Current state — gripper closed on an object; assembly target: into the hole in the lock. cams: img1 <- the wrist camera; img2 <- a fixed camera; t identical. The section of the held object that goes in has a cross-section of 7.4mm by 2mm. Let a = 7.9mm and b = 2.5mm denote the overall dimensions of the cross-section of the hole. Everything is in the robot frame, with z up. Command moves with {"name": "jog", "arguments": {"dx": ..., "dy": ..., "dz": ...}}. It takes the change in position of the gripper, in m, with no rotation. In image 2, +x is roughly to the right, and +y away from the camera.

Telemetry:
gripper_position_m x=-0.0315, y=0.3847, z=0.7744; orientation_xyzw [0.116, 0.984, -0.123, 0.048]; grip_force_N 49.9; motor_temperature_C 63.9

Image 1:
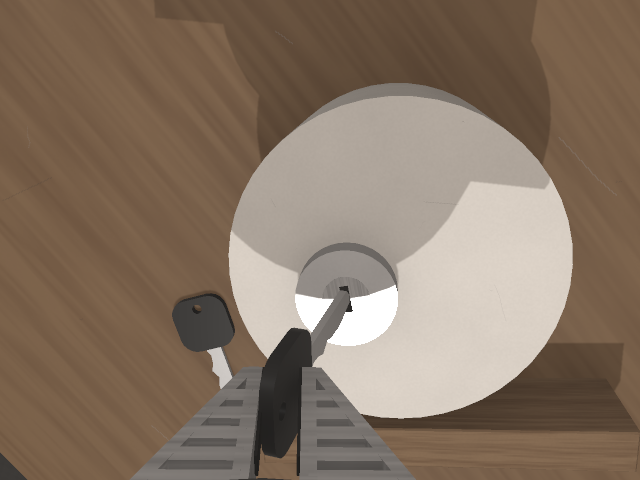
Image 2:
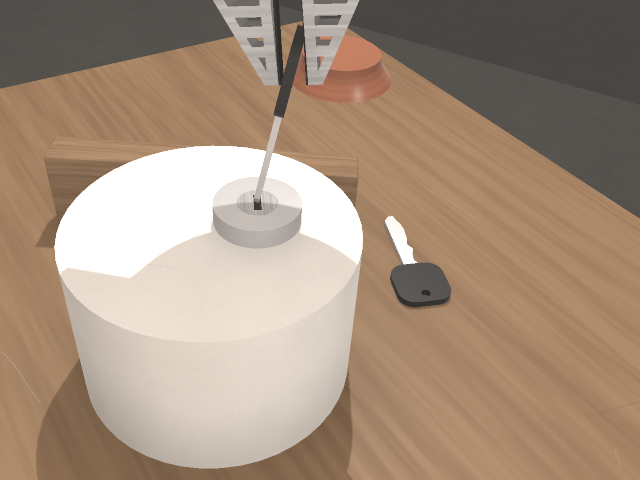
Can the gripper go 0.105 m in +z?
{"name": "jog", "arguments": {"dx": 0.0000, "dy": 0.0000, "dz": 0.1050}}
